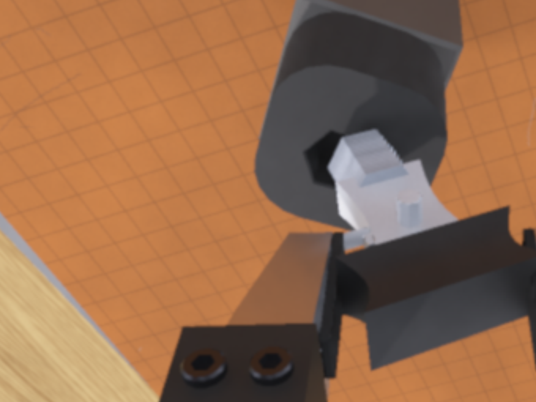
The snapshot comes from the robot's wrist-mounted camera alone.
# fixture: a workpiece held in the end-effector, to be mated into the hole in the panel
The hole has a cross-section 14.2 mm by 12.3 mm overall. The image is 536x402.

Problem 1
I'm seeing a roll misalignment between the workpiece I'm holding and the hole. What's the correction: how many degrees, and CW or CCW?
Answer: 21.3° CW
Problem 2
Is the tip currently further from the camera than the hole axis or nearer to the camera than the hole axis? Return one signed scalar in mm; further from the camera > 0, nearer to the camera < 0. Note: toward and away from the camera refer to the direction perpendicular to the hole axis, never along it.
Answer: -3.6
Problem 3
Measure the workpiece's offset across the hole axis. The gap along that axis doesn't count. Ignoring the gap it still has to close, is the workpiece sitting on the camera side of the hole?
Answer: Yes
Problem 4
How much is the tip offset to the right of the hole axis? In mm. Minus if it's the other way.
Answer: 3.7
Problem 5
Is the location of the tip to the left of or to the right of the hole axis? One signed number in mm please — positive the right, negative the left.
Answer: 3.7
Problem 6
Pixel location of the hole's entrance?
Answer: [340, 162]
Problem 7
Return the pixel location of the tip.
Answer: [361, 157]
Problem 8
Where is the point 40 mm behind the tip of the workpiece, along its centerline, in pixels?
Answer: [448, 292]
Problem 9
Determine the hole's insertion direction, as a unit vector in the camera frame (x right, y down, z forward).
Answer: [-0.06, -0.62, 0.78]
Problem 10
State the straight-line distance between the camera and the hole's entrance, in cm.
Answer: 16.3 cm
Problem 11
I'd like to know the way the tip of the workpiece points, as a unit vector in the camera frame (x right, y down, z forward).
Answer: [-0.44, -0.59, 0.67]
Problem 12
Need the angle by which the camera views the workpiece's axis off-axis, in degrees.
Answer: 38.3°
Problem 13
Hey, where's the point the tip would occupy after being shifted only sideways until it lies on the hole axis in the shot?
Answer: [339, 170]
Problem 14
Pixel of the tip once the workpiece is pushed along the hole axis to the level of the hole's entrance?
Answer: [361, 149]
